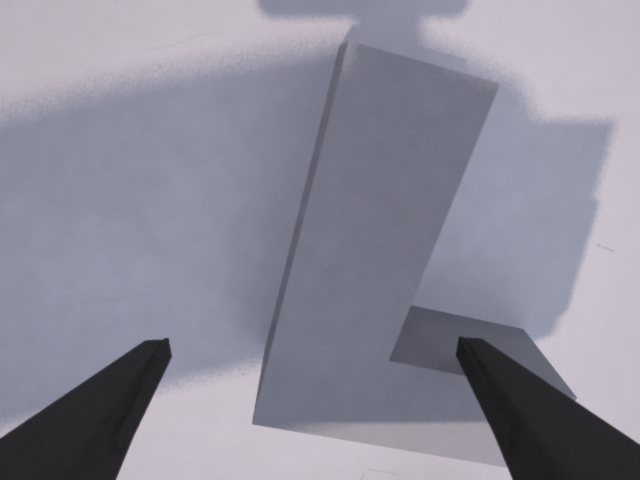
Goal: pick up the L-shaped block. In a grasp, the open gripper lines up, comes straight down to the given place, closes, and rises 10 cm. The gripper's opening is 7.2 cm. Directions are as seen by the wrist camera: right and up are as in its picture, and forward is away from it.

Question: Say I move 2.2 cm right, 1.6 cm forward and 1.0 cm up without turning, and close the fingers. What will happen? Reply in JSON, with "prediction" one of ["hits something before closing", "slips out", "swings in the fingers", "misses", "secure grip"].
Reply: {"prediction": "secure grip"}

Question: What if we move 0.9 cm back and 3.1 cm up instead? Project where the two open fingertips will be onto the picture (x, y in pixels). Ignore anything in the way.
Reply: (155, 222) and (470, 222)

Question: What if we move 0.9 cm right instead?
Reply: (207, 347) and (493, 345)
